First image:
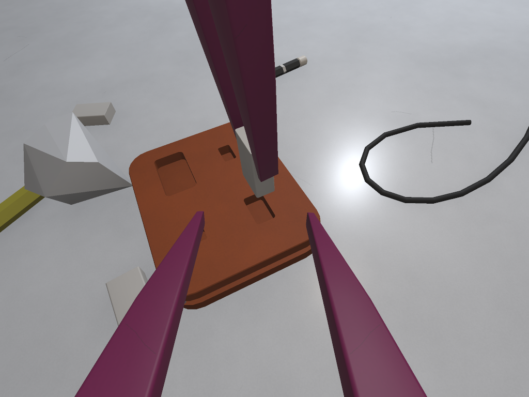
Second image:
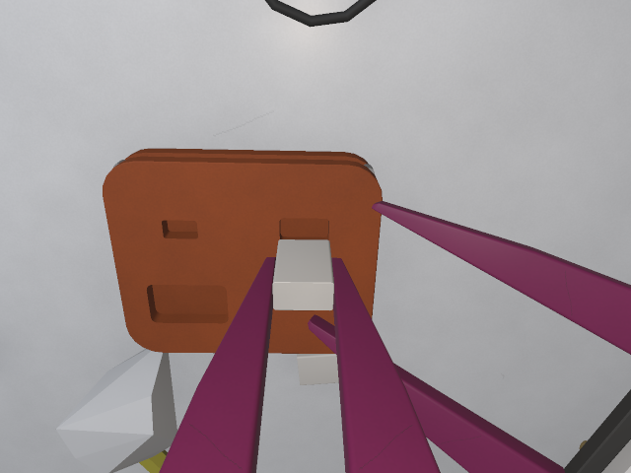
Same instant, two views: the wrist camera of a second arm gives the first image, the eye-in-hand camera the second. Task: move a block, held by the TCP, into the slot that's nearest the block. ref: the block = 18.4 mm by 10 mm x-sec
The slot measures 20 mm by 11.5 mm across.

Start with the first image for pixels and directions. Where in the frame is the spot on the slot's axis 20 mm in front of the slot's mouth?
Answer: (255, 185)
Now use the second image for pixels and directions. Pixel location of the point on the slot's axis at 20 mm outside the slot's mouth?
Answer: (304, 254)
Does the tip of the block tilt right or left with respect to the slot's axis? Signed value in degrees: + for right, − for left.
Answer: 0.0
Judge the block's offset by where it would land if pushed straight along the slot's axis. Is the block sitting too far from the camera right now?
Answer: No
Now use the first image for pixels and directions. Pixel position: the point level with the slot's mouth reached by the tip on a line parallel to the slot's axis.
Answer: (261, 206)
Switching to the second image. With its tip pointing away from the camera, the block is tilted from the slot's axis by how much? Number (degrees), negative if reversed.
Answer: 0.0
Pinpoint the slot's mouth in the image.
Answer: (304, 231)
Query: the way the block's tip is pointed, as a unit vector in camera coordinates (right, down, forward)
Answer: [-0.02, -0.42, 0.91]
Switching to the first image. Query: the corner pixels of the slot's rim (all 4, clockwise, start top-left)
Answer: (242, 199), (260, 191), (276, 216), (257, 225)
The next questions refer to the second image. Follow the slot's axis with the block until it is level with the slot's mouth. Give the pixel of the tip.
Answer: (304, 227)
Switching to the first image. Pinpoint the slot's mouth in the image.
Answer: (259, 207)
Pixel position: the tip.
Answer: (258, 182)
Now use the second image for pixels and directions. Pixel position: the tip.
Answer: (304, 252)
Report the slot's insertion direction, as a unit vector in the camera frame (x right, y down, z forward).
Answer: [-0.02, -0.42, 0.91]
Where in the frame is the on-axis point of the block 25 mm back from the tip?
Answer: (303, 288)
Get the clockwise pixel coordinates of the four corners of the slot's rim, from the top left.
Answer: (279, 217), (329, 218), (328, 244), (279, 243)
